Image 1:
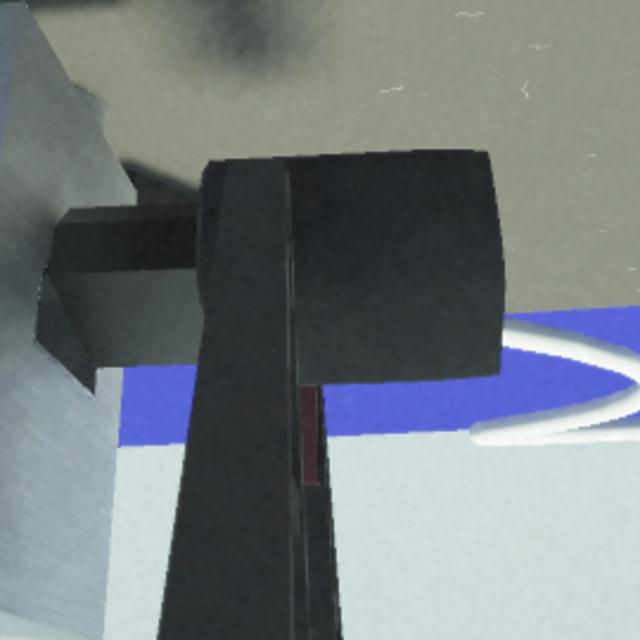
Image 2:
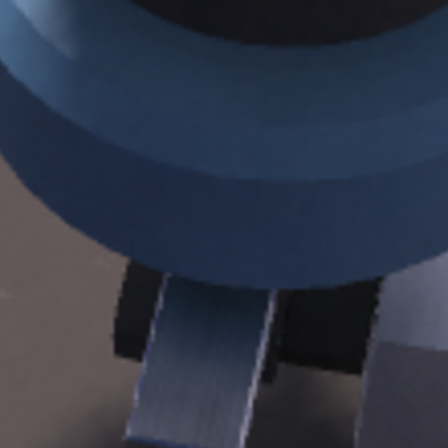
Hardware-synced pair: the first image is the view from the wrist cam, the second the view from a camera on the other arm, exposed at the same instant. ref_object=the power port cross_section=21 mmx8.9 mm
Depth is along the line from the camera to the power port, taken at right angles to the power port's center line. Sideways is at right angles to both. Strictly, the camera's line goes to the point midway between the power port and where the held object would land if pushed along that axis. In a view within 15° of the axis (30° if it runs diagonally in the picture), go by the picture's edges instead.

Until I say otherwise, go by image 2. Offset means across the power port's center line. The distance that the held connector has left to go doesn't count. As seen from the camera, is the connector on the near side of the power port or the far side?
far
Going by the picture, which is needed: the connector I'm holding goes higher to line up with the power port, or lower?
higher
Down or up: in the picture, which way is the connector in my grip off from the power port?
down
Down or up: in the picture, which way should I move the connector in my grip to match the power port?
up
